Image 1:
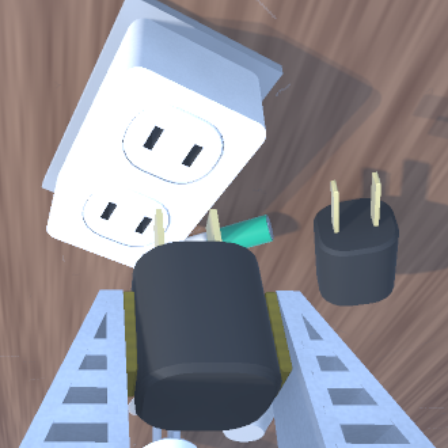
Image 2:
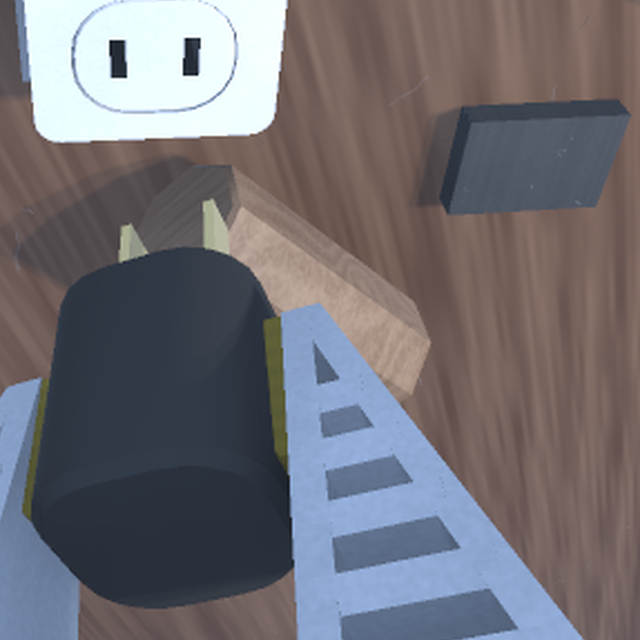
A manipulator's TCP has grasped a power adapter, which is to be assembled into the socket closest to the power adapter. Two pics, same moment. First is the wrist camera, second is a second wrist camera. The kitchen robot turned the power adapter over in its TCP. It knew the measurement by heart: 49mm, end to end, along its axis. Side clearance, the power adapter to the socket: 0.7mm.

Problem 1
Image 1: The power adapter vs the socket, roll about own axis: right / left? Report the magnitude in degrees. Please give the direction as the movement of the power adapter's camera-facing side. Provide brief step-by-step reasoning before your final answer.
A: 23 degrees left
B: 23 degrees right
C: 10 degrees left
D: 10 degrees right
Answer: Across its tip, its midline runs from (154, 217) to (214, 217)
Matched to the socket, that would run from (158, 208) to (209, 225)
So it's rolled about 23° left
Final answer: A

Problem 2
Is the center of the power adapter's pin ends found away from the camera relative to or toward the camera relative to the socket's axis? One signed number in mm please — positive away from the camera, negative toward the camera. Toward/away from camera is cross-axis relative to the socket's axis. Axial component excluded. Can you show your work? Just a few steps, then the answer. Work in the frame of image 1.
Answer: Image 1: tip at (184, 217), socket at (172, 147)
Image 2: tip at (175, 226), socket at (155, 58)
Let g be the gap along the axis, d the offset away from image 1's camera, and s the offset to the right in image 1
s ≈ 3.2 mm
In image 1 it looks 16.0 mm out along the axis: 0.58 g + 0.82 d - 0.01 s = 16.0
In image 2 it looks 24.6 mm out along the axis: 0.53 g - 0.79 d + 0.31 s = 24.6
Solving: g = 35.9 mm, d = -5.8 mm
Final answer: -5.8

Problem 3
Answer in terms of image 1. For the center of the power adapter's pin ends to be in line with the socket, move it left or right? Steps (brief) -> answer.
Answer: Tip at (184, 217), socket at (172, 147)
Gap along the axis ≈ 36.0 mm
Pushed straight in, it lands at (184, 128)
Its miss has a component of 11.5 px right
Scale that way ≈ 3.59 px/mm
Offset = 11.5 / 3.59 = 3.2 mm
Final answer: left

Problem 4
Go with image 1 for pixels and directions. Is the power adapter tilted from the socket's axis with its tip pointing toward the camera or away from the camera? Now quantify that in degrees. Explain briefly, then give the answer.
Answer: If it were straight, the power adapter would be seen about 42° from end-on
It's seen about 46° from end-on
Its back end leans 46 - 42 = 4° away from the camera, so its tip points toward the camera
Final answer: toward, 4 degrees

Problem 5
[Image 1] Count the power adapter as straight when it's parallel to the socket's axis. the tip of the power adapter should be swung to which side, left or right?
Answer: right

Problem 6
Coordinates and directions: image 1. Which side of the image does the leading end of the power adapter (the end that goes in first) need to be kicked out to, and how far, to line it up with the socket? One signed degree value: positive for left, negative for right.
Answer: -5°
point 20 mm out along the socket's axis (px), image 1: (171, 192)
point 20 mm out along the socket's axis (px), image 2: (165, 125)
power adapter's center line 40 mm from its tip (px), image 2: (172, 465)
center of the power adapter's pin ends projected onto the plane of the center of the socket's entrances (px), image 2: (155, 90)
